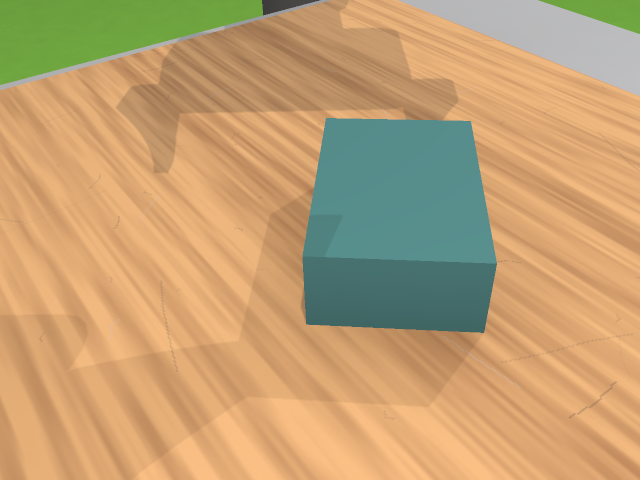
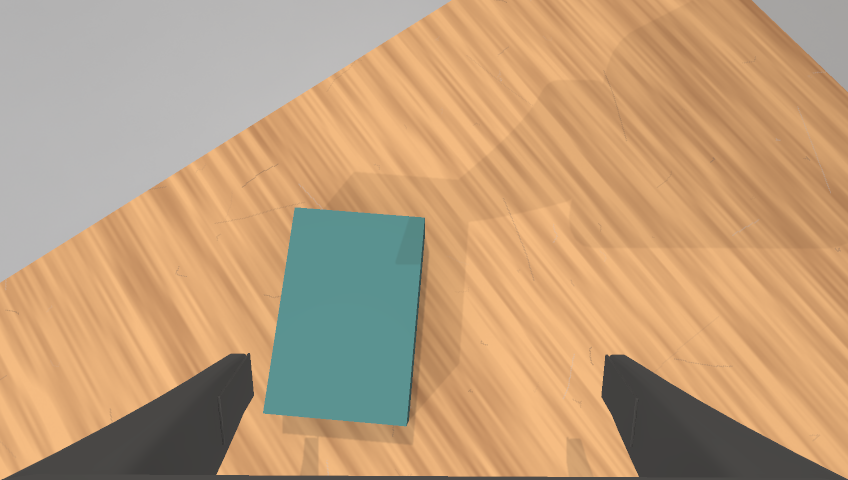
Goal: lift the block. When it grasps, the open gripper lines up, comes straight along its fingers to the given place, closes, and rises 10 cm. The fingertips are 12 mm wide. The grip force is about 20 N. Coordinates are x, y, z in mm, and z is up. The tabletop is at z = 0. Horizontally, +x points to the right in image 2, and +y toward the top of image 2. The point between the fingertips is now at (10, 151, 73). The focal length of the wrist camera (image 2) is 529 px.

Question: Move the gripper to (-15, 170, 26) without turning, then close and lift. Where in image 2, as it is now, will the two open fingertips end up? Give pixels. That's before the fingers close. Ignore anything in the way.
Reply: (226, 319) and (479, 320)

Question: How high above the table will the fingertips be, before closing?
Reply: 26 mm

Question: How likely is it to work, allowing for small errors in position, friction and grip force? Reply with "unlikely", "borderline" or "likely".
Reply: borderline
